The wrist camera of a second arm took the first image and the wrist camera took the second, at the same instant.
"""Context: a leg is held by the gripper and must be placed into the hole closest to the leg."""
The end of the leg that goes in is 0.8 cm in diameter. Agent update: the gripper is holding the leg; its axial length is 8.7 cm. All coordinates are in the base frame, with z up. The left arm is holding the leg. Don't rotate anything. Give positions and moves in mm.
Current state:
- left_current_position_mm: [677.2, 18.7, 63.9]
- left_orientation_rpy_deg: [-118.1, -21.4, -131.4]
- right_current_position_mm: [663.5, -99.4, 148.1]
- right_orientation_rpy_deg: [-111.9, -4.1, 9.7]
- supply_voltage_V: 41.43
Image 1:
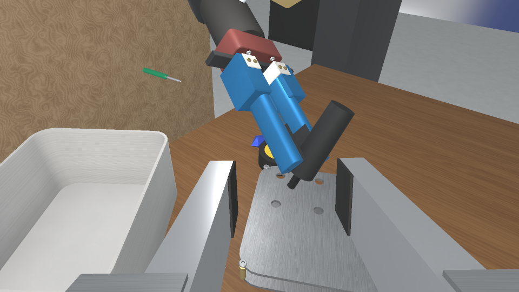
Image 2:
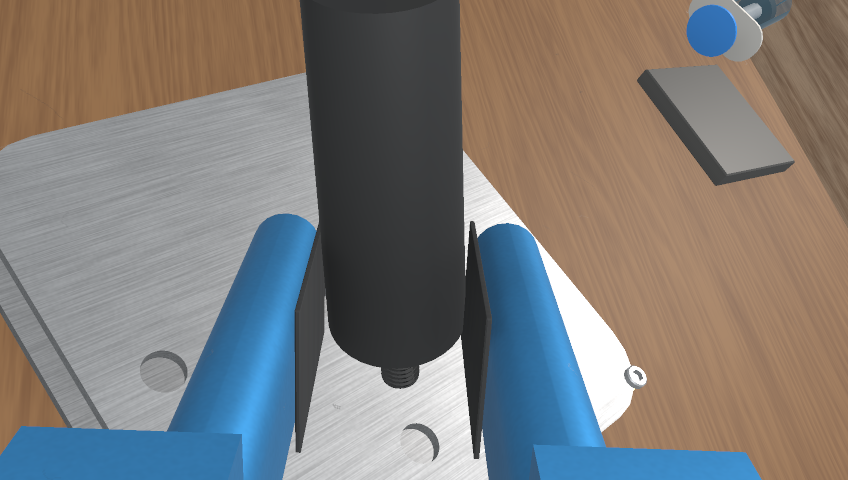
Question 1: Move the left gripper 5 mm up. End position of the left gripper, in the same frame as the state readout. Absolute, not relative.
[677.2, 18.7, 68.9]
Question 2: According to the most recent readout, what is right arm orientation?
[-111.9, -4.1, 9.7]
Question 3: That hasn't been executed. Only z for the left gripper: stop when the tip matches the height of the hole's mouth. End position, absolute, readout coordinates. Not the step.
[677.2, 18.7, 45.3]
